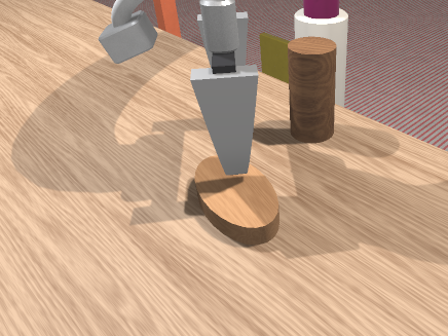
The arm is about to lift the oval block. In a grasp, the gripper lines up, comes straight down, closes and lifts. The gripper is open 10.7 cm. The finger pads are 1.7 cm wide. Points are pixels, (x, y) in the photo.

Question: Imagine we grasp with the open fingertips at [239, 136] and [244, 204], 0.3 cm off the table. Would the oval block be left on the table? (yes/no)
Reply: yes
